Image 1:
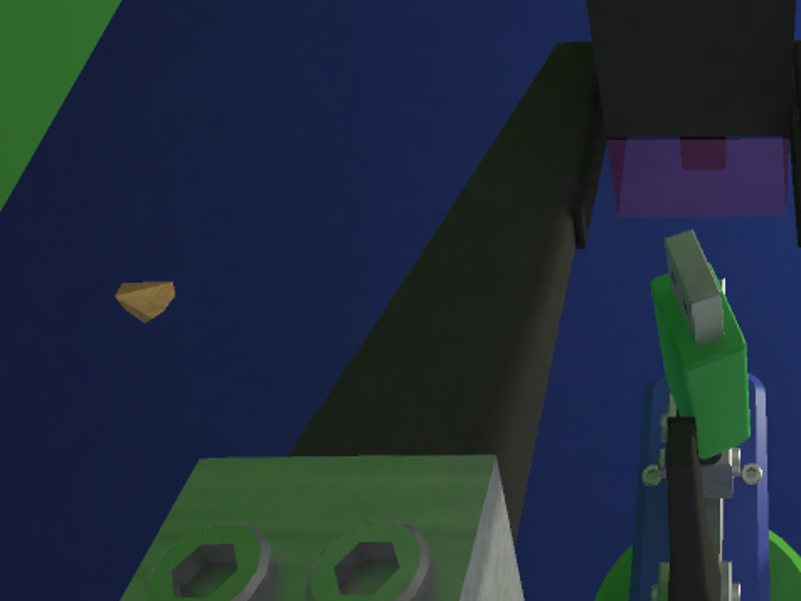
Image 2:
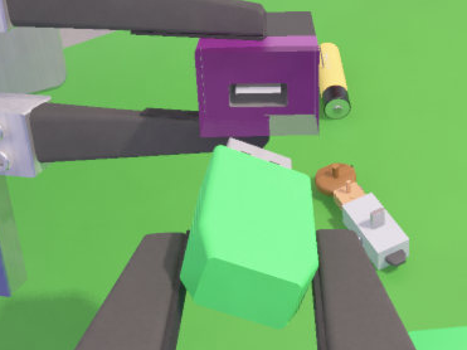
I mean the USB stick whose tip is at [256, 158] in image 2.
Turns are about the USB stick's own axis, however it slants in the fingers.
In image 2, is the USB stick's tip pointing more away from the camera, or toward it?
Away

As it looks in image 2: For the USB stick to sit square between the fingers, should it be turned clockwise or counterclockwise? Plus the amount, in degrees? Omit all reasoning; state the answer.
21.5 degrees counterclockwise

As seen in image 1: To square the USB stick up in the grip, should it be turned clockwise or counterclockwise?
Clockwise

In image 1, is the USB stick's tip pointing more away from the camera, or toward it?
Toward

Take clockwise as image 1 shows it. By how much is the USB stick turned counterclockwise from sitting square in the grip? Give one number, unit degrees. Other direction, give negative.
21.5

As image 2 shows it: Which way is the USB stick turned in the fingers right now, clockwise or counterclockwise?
Clockwise
